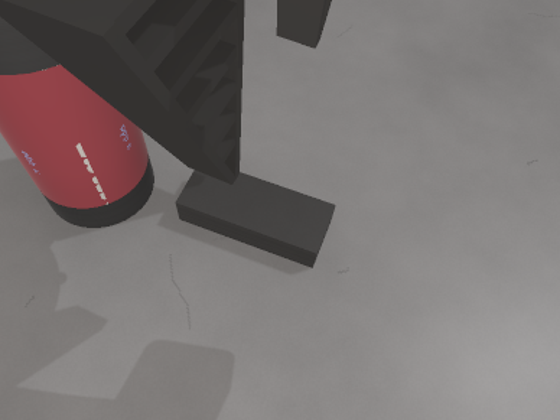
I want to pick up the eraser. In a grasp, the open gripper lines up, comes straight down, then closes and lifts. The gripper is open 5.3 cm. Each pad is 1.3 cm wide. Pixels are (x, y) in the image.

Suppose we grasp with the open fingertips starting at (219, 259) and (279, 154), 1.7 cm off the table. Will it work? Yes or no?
No
